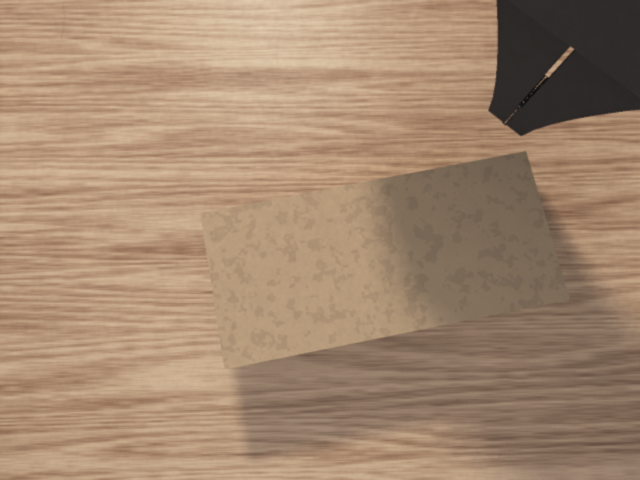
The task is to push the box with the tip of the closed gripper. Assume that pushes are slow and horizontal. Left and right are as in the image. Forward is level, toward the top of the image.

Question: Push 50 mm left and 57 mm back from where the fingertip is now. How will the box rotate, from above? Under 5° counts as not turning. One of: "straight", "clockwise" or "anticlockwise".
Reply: clockwise
